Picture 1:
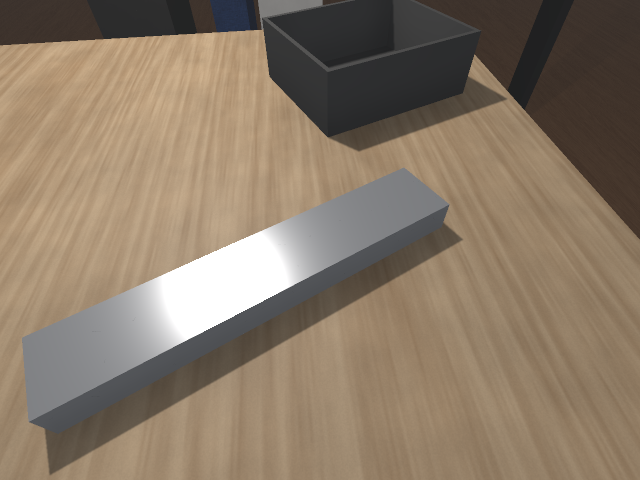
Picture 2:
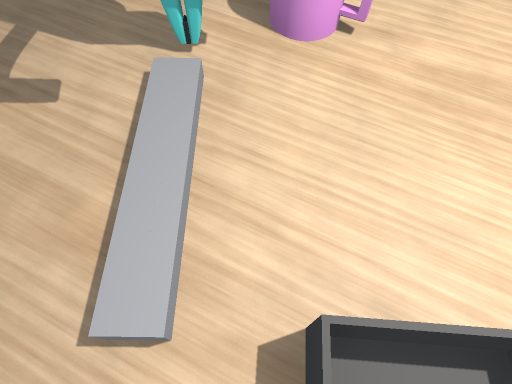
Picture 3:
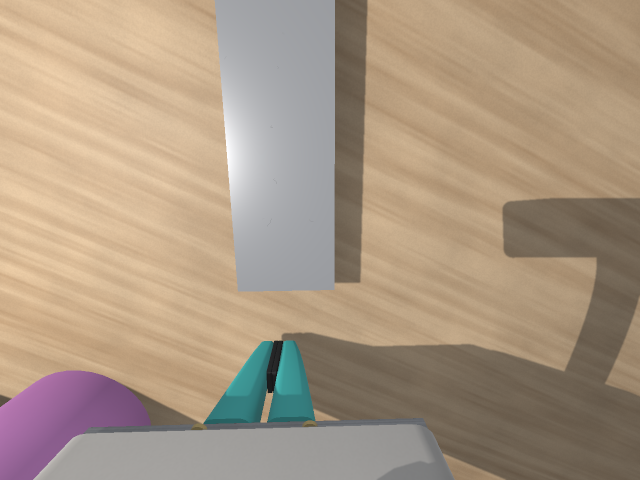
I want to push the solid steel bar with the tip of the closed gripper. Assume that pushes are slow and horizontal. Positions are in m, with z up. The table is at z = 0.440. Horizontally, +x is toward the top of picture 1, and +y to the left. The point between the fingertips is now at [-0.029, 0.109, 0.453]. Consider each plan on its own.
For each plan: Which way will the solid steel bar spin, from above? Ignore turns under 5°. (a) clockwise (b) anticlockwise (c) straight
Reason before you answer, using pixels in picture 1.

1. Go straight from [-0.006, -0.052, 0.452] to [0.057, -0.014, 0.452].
Center of mass: [266, 273]
Path: [310, 361] to [247, 258]
Looking along the push, its line passes 0.006 m left of the center of mass.
Pushing on the left turns it clockwise.
Answer: a

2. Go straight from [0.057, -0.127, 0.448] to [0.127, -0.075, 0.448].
Center of mass: [266, 273]
Path: [436, 261] to [344, 184]
Looking along the push, its line passes 0.086 m right of the center of mass.
Pushing on the right turns it counterclockwise.
Answer: b

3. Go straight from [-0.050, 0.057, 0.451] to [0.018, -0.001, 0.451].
Center of mass: [266, 273]
Path: [41, 471] to [214, 319]
The line of the push goes through the center of mass.
The fingertip meets that side 72° from head-on, so it slides along it, and the force ends up left of the center of mass.
That turns it clockwise.
Answer: a

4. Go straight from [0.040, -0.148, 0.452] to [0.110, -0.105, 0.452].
Center of mass: [266, 273]
Path: [481, 280] to [389, 196]
Looking along the push, its line passes 0.100 m right of the center of mass.
Pushing on the right turns it counterclockwise.
Answer: b

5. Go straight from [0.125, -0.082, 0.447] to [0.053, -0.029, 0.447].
Center of mass: [266, 273]
Path: [354, 188] to [272, 269]
Looking along the push, its line passes 0.001 m right of the center of mass.
The fingertip meets that side 68° from head-on, so it slides along it, and the force ends up left of the center of mass.
That turns it clockwise.
Answer: a

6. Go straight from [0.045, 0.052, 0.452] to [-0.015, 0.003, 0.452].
Center of mass: [266, 273]
Path: [131, 277] to [190, 382]
Looking along the push, its line passes 0.062 m right of the center of mass.
Pushing on the right turns it counterclockwise.
Answer: b

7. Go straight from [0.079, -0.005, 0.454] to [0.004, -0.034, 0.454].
Center of mass: [266, 273]
Path: [236, 229] to [274, 342]
Looking along the push, its line passes 0.008 m right of the center of mass.
Pushing on the right turns it counterclockwise.
Answer: b

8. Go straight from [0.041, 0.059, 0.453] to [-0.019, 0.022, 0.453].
Center of mass: [266, 273]
Path: [115, 283] to [147, 392]
Looking along the push, its line passes 0.076 m right of the center of mass.
Pushing on the right turns it counterclockwise.
Answer: b
